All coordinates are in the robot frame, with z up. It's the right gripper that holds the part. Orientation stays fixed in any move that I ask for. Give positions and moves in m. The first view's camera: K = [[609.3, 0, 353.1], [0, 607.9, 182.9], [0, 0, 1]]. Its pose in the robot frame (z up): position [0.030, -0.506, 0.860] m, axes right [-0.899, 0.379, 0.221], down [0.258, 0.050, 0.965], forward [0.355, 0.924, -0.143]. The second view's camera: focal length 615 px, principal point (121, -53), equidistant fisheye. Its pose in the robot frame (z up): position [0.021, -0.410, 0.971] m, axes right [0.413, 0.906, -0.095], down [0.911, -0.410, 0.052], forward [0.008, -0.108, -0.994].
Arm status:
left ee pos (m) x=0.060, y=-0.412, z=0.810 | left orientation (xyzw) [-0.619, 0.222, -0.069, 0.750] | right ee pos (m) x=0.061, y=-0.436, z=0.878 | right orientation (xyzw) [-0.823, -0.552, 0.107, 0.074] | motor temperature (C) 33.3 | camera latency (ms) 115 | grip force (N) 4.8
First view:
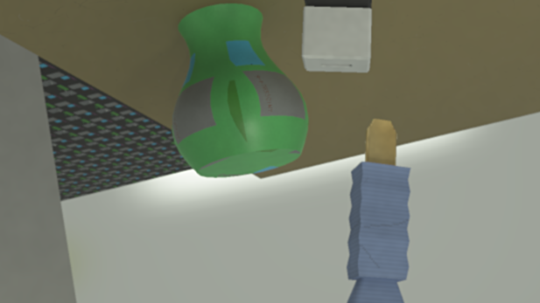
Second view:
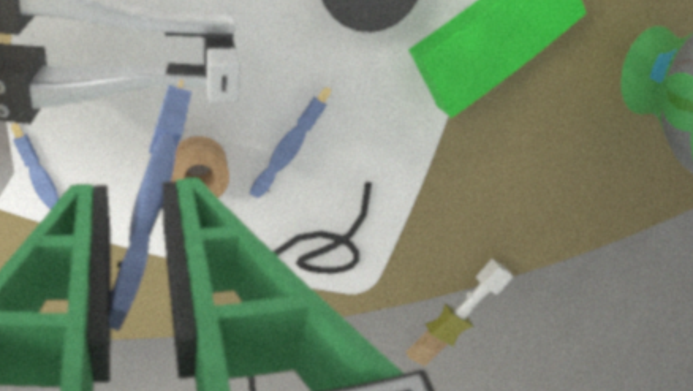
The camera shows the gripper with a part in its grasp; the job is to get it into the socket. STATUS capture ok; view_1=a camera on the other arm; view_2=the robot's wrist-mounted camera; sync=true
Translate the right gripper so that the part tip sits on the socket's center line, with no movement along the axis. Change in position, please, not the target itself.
x=0.011, y=0.007, z=-0.002
